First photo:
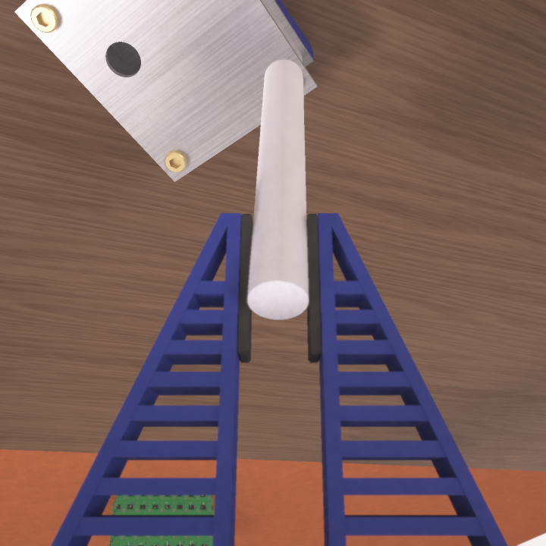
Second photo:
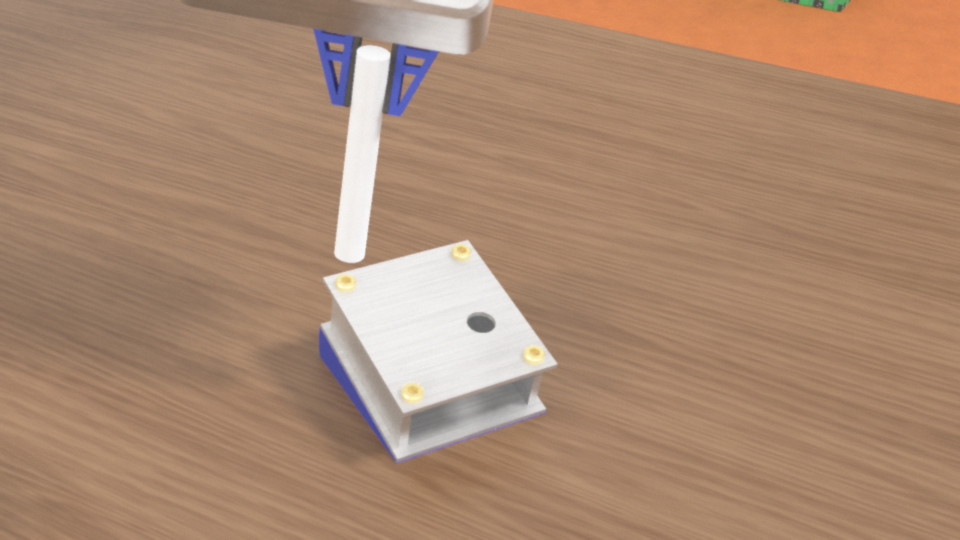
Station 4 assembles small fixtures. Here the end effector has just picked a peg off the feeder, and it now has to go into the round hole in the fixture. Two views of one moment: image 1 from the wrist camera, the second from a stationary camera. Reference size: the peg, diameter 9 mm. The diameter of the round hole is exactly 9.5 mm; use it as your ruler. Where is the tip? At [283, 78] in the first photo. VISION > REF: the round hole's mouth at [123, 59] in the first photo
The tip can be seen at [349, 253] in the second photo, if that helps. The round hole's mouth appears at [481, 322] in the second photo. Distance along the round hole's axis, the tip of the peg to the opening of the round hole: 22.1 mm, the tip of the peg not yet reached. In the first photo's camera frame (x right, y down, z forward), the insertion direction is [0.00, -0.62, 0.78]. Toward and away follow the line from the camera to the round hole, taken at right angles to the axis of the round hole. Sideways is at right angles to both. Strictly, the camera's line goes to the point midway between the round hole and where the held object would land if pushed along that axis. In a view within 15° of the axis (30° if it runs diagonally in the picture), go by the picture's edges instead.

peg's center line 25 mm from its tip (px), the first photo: [282, 138]
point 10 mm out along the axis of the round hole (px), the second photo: [485, 300]

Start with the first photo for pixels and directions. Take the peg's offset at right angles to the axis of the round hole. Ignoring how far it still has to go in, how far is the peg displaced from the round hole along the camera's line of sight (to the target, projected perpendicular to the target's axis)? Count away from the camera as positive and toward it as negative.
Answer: -20 mm
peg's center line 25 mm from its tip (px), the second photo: [357, 184]
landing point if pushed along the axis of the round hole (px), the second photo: [345, 304]
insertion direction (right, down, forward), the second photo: [-0.13, 0.72, 0.68]

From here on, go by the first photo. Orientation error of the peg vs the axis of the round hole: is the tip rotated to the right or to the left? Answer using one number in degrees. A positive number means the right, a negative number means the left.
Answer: -2

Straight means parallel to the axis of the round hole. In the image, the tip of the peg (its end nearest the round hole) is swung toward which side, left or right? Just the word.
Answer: left
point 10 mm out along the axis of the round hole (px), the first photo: [114, 72]

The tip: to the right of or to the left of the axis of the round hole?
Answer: right

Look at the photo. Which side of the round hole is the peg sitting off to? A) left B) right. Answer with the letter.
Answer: B

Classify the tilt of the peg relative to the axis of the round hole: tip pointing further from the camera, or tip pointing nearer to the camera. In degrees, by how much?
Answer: 8° nearer
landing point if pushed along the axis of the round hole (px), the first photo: [283, 48]
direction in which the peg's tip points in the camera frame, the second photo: [-0.16, 0.81, 0.57]
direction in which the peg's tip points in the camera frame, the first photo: [0.02, -0.73, 0.69]
